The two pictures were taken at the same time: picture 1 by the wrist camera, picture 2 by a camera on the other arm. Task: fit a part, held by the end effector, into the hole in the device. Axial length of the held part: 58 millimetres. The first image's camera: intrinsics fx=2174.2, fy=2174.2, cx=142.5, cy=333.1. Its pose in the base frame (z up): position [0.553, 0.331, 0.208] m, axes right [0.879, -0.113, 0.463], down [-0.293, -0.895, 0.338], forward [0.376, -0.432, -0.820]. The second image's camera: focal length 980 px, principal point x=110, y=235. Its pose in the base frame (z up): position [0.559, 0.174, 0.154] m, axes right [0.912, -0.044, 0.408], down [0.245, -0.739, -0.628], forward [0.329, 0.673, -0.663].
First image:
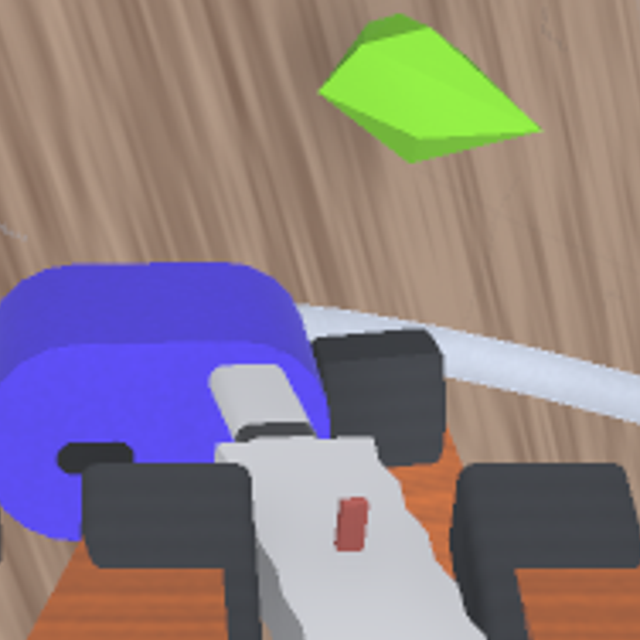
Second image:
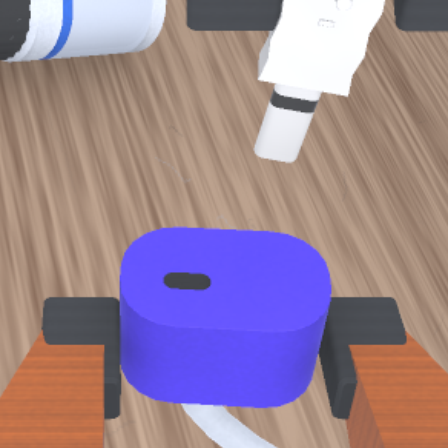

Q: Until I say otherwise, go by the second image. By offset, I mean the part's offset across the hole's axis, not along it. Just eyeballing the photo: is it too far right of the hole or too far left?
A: It's too far right.
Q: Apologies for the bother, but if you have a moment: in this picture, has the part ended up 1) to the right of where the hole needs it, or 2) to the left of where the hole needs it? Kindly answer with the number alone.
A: 1
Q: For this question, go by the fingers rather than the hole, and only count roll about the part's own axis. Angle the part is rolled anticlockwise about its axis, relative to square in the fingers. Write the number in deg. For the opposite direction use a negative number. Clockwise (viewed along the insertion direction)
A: -3
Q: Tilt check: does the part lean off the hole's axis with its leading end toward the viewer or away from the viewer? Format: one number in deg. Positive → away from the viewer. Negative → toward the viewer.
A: 3
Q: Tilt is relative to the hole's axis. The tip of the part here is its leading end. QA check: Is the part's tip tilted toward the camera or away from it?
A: The tip is tilted 3° away from the camera.
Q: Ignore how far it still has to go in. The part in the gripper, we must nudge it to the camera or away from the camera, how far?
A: To the camera, 12.6 mm.
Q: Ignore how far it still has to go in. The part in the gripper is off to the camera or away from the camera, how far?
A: Away from the camera, 12.6 mm.
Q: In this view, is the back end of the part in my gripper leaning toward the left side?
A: No
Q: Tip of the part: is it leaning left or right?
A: Left.
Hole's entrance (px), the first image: x=95, y=458
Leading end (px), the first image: x=245, y=377
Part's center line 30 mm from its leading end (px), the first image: x=366, y=622
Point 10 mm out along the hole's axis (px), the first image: x=100, y=522
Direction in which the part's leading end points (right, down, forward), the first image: [-0.19, -0.45, 0.87]
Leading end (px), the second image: x=274, y=154
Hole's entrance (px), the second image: x=187, y=281
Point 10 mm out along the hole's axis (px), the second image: x=191, y=224
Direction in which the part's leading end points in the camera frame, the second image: [-0.12, 0.64, 0.76]
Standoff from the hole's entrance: 11.2 mm
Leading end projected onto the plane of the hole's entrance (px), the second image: x=265, y=218
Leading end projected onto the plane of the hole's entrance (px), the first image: x=231, y=313
